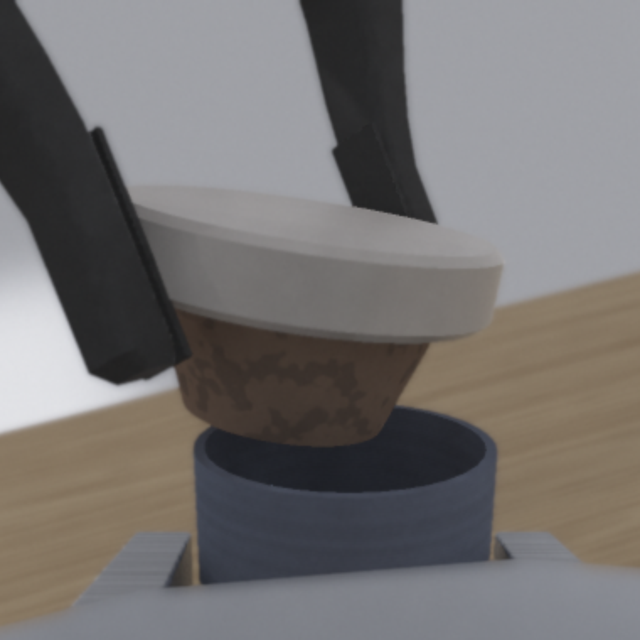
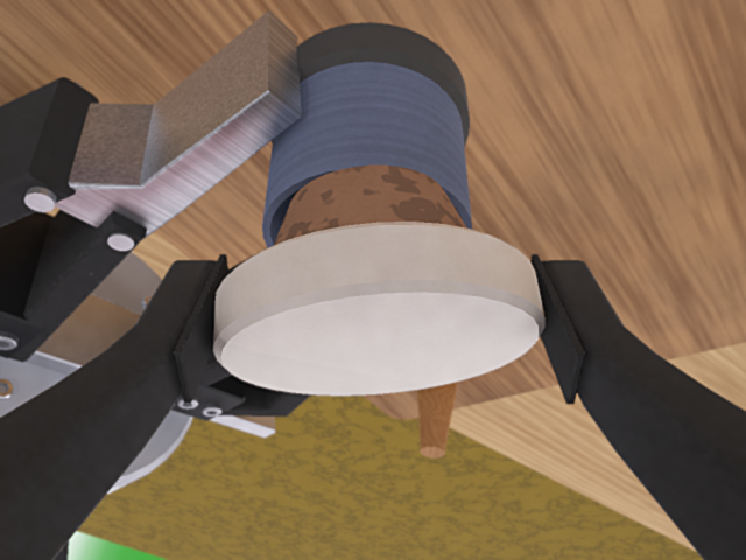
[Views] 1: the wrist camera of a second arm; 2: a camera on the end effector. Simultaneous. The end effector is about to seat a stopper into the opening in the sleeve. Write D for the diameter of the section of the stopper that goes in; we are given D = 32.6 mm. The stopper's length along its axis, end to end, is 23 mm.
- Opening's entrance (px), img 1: (344,442)
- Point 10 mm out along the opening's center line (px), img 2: (366,288)
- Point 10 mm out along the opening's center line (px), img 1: (345,359)
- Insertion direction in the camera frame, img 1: [0.00, 0.93, 0.37]
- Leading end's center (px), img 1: (282,411)

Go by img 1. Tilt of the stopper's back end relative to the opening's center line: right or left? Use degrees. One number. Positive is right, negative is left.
8

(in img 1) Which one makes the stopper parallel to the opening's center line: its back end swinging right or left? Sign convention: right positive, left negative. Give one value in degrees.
-8
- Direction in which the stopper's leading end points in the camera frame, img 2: [-0.08, -0.90, 0.42]

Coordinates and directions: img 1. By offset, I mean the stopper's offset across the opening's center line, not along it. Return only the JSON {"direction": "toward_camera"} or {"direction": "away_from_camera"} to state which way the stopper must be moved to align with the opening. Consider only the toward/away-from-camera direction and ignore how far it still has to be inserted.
{"direction": "toward_camera"}

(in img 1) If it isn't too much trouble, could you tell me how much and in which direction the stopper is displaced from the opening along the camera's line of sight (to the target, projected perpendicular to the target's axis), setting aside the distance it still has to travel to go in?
6.5 mm away from the camera
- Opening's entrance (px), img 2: (367,238)
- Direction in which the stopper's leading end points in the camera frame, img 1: [-0.15, 0.92, 0.38]
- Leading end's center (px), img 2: (368,211)
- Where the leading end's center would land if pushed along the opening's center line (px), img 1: (282,426)
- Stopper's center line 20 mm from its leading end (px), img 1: (305,247)
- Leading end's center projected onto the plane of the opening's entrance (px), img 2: (368,202)
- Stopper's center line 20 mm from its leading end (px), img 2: (379,332)

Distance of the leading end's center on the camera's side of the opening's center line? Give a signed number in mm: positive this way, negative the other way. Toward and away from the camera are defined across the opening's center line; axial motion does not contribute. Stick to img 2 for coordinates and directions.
9.9

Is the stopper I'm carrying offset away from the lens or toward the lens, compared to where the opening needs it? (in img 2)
It's offset toward the lens.
